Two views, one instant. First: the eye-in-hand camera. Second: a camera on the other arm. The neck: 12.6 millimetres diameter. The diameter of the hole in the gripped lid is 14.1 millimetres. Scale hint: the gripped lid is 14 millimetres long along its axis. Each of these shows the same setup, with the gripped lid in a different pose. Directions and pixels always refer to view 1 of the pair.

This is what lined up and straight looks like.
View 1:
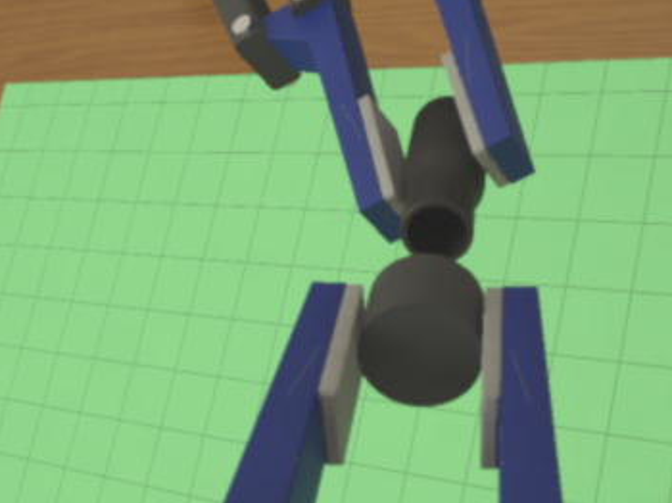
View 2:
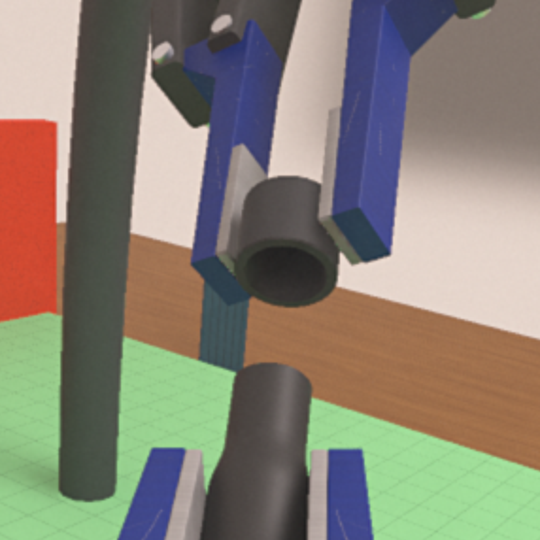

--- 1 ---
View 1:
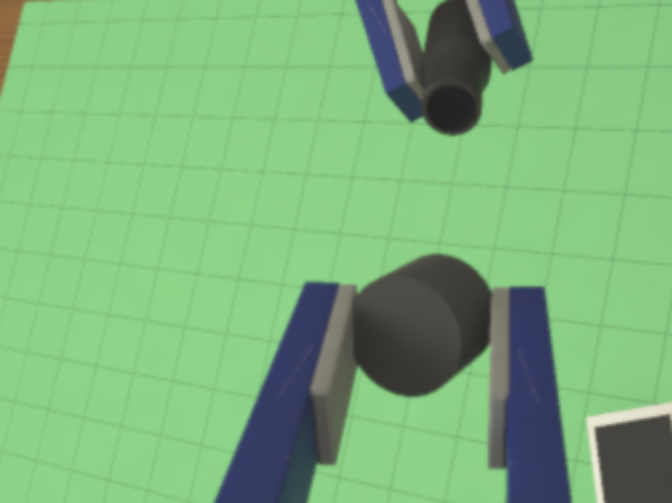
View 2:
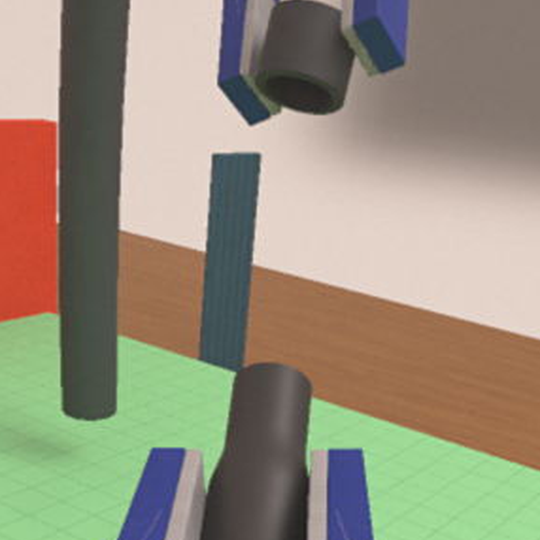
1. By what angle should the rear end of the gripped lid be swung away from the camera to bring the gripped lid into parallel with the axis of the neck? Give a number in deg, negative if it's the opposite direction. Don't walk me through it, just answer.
17

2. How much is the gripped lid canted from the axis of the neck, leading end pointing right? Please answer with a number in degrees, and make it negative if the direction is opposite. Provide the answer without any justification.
22

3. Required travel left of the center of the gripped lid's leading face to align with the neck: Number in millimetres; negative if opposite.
2.4

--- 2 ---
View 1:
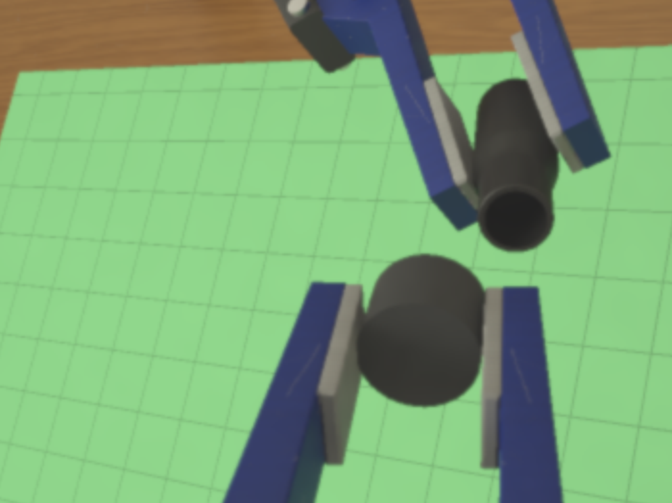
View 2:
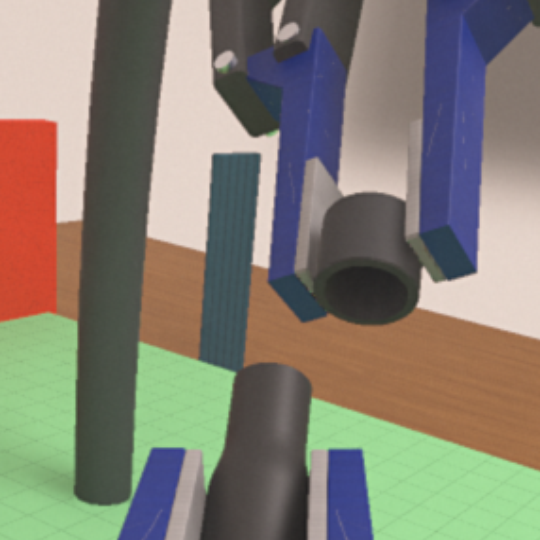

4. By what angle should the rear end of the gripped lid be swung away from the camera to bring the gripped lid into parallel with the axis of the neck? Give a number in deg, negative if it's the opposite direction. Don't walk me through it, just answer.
0

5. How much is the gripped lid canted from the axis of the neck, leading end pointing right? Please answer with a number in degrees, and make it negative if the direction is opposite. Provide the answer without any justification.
3

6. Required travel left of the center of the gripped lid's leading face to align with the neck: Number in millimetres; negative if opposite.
-12.6

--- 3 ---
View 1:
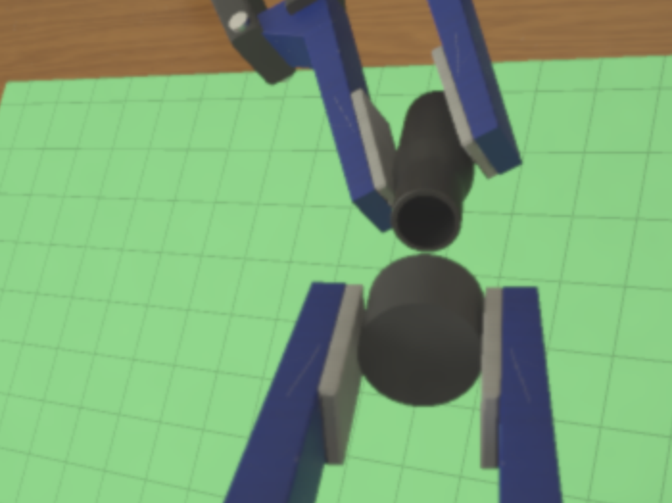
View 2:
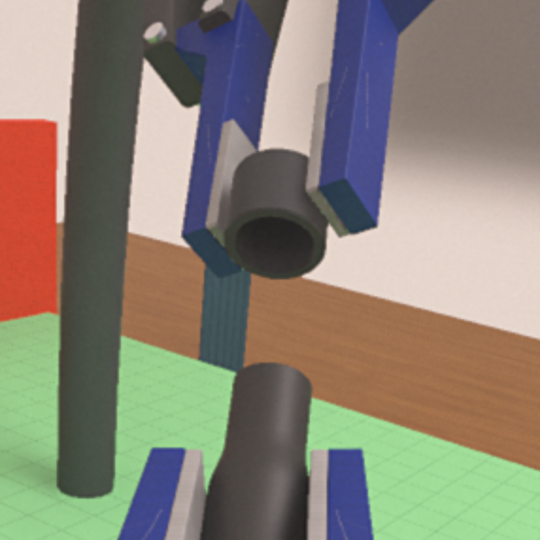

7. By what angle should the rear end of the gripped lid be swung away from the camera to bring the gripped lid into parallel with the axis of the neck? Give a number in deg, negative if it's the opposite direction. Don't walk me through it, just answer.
0

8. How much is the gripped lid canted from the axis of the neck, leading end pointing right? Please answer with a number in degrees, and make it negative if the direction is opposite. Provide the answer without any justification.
0

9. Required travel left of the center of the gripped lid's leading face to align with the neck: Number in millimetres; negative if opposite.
2.0
